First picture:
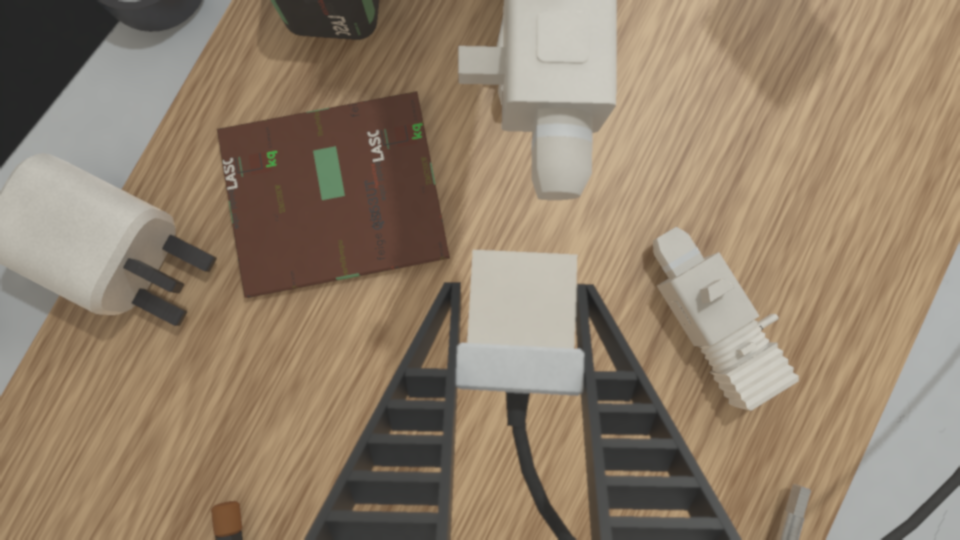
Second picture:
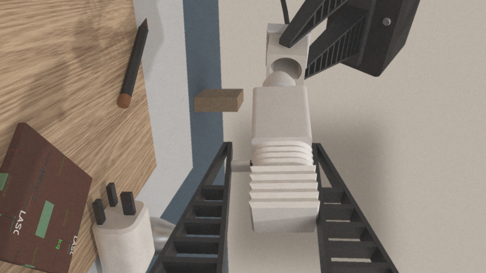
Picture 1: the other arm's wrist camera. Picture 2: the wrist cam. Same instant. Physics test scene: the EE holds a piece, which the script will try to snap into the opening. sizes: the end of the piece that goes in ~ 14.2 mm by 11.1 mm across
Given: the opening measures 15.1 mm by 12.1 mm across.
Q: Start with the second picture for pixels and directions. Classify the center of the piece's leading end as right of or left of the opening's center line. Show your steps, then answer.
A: Tip at (278,79), opening at (285,70)
Gap along the axis ≈ 13.5 mm
Pushed straight in, it lands at (280,61)
Its miss has a component of 5.9 px left
Scale that way ≈ 2.17 px/mm
Offset = 5.9 / 2.17 = 2.7 mm
Answer: Left
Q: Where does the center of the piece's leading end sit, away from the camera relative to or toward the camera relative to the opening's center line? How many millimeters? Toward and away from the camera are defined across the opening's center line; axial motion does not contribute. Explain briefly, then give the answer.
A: The second picture: tip at (278,79), opening at (285,70)
The first picture: tip at (554,196), opening at (523,261)
Let g be the gap along the axis, d the offset away from the second picture's camera, and s the offset to the right in the second picture
s ≈ -2.7 mm
In the second picture it looks 3.9 mm out along the axis: 0.61 g + 0.79 d + 0.01 s = 3.9
In the first picture it looks 12.8 mm out along the axis: 0.98 g + 0.18 s = 12.8
Solving: g = 13.6 mm, d = -5.5 mm
Answer: 5.5 mm toward
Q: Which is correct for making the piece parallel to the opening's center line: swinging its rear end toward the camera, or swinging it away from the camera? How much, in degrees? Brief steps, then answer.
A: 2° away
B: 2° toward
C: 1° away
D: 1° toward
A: Tip at (278,79)
50 mm back along its center line: (282,175)
If it were straight, that would be at (269,172)
The difference has a component of 2.8 px away from the camera
At about 1.73 px/mm, that's 2.8 / 1.73 = 1.6 mm
Its rear end leans asin(1.6 / 50) = 2° that way, so its tip points toward the camera
Answer: B
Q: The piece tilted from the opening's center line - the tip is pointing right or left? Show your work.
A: Tip at (278,79)
50 mm back along its center line: (282,175)
If it were straight, that would be at (269,172)
The difference has a component of 13.3 px right
At about 2.92 px/mm, that's 13.3 / 2.92 = 4.6 mm
Its rear end leans asin(4.6 / 50) = 5° that way, so its tip points left
Answer: Left
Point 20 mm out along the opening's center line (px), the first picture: (528,157)
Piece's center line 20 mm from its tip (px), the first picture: (555,94)
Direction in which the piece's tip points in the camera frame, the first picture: [-0.02, 1.00, -0.08]
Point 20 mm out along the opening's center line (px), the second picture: (283,99)
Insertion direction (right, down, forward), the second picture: [0.13, -0.73, 0.67]
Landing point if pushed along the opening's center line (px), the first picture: (551,265)
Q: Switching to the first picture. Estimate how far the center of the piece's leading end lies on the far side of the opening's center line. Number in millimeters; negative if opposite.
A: 2.8
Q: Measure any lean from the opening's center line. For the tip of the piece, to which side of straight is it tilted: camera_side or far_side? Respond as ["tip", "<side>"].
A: ["tip", "far_side"]
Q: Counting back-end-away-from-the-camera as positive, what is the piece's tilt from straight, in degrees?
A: -5 degrees
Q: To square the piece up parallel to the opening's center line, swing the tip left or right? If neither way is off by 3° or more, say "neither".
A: neither
